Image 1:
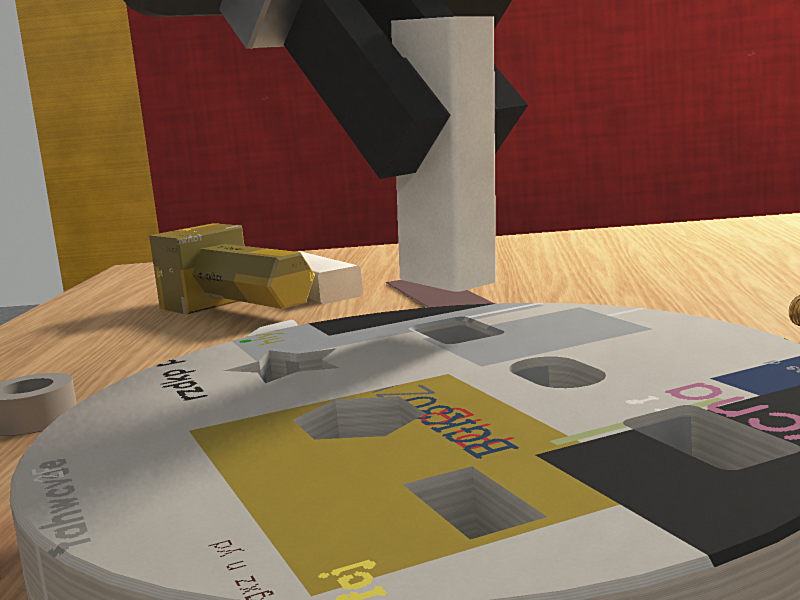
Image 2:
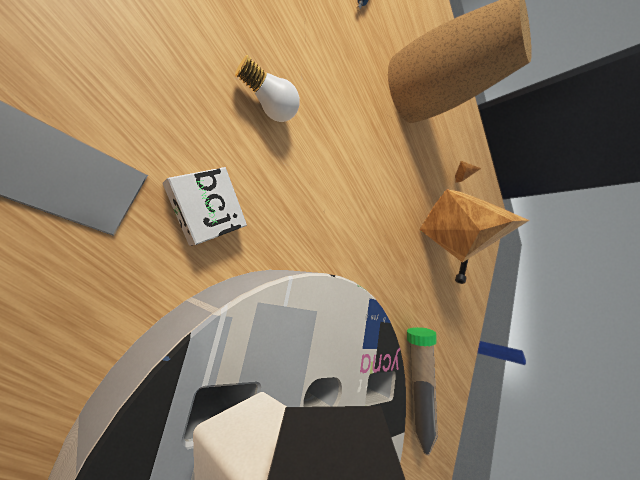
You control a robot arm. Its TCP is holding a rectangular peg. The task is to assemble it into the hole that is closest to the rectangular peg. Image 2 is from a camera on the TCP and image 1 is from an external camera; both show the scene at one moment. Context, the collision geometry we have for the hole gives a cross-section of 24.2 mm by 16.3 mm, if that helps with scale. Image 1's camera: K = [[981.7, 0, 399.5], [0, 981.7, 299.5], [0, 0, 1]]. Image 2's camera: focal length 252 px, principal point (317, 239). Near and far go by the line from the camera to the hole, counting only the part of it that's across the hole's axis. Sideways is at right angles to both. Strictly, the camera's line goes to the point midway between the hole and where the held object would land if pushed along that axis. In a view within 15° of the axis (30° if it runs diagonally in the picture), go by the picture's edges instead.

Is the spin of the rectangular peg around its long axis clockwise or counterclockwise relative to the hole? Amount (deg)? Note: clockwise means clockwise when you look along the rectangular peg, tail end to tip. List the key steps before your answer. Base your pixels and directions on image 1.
Across its tip, its midline runs from (425, 285) to (467, 275)
Matched to the hole, that would run from (420, 283) to (472, 276)
So it's rolled about 18° counterclockwise
Final answer: 18° counterclockwise
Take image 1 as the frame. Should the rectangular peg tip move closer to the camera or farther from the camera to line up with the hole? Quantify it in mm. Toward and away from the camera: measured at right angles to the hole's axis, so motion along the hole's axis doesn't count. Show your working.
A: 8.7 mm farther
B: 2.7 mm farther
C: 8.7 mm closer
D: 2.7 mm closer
Image 1: tip at (447, 280), hole at (456, 329)
Image 2: tip at (234, 432), hole at (225, 411)
Let g be the gap along the axis, d the offset away from image 1's camera, and s the offset to the right in image 1
s ≈ -1.4 mm
In image 1 it looks 13.8 mm out along the axis: 0.97 g + 0.25 d = 13.8
In image 2 it looks 6.3 mm out along the axis: 0.6 g - 0.77 d - 0.21 s = 6.3
Solving: g = 13.5 mm, d = 2.7 mm
Final answer: D
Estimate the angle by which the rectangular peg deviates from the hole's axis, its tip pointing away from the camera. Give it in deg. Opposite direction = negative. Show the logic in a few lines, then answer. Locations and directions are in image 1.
If it were straight, the rectangular peg would be seen about 78° from end-on
It's seen about 77° from end-on
Its tail end leans 78 - 77 = 1° closer to the camera, so its tip points farther from the camera
Final answer: 1
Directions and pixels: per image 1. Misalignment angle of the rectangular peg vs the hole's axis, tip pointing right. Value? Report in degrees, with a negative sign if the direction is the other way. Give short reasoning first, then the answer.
Tip at (447, 280)
50 mm back along its center line: (443, 95)
If it were straight, that would be at (432, 95)
The difference has a component of 10.9 px right
At about 3.79 px/mm, that's 10.9 / 3.79 = 2.9 mm
Its tail end leans asin(2.9 / 50) = 3° that way, so its tip points left
Final answer: -3
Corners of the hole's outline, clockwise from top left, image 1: (411, 326), (462, 316), (503, 332), (449, 344)
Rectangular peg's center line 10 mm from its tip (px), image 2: (251, 449)
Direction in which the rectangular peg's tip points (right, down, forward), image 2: [-0.72, 0.06, 0.69]
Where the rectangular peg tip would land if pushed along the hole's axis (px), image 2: (217, 412)
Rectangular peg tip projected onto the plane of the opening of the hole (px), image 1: (450, 327)
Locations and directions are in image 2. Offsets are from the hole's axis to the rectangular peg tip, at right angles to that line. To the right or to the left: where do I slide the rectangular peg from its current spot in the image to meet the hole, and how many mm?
To the right, 2.1 mm
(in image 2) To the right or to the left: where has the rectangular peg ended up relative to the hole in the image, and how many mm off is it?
To the left, 2.1 mm
